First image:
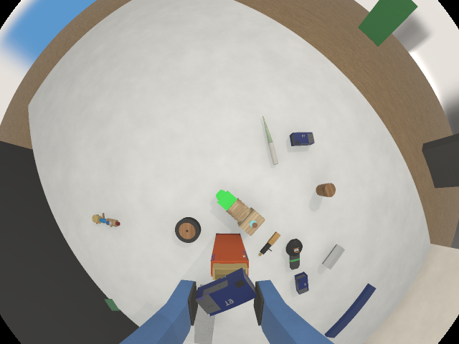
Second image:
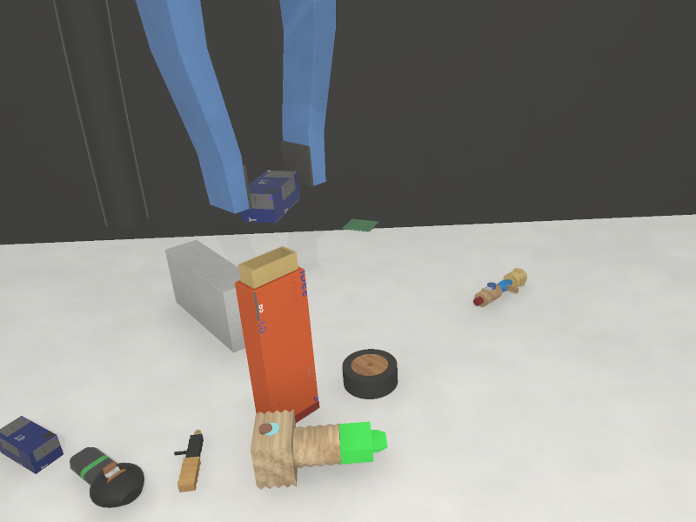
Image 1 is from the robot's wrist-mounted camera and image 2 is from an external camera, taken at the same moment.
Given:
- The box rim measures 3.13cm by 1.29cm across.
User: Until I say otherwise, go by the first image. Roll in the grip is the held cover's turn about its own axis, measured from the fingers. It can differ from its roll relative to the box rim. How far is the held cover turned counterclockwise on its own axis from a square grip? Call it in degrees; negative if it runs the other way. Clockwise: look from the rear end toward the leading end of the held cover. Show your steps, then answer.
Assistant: Across its leading end, its midline runs from (204, 295) to (248, 276)
Square in the fingers, that would run from (200, 286) to (251, 286)
So it's rolled about 30° counterclockwise
=> 30

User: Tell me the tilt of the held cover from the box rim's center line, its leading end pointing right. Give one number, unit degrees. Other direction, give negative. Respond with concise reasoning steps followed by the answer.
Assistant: Leading end at (225, 287)
10 mm back along its center line: (226, 294)
If it were straight, that would be at (226, 294)
The difference has a component of 0.0 px right
At about 1.48 px/mm, that's 0.0 / 1.48 = 0.0 mm
Its rear end leans asin(0.0 / 10) = 0° that way
=> 0

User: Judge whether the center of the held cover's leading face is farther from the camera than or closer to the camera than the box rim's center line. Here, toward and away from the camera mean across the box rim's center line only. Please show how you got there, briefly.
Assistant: The first image: leading end at (225, 287), box rim at (230, 274)
The second image: leading end at (272, 209), box rim at (267, 258)
Let g be the gap along the axis, d the offset away from the first image's camera, and s the offset to the right in the first image
s ≈ -3.8 mm
In the first image it looks 9.7 mm out along the axis: 0.49 g + 0.87 d + 0.02 s = 9.7
In the second image it looks 25.7 mm out along the axis: 0.91 g + 0.34 d - 0.24 s = 25.7
Solving: g = 29.2 mm, d = -5.2 mm
=> closer

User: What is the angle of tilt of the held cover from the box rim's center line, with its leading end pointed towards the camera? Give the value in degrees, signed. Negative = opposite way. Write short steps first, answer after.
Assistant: If it were straight, the held cover would be seen about 34° from end-on
It's seen about 34° from end-on
Its rear end leans 34 - 34 = 0°
=> 0

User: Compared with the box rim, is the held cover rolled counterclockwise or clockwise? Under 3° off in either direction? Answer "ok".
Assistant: counterclockwise

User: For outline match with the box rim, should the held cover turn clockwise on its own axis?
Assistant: yes
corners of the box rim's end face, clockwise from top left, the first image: (212, 268), (247, 268), (247, 279), (212, 280)
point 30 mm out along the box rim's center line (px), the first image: (231, 293)
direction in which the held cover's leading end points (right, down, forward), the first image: [-0.02, 0.10, 1.00]
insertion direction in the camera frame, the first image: [-0.02, 0.10, 1.00]
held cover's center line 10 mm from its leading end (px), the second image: (270, 191)
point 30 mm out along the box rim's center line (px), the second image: (260, 208)
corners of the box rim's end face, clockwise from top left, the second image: (238, 264), (282, 246), (296, 251), (251, 271)
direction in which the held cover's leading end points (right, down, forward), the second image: [0.06, 0.90, 0.44]
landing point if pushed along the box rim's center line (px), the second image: (278, 258)
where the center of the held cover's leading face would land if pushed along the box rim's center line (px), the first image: (225, 269)
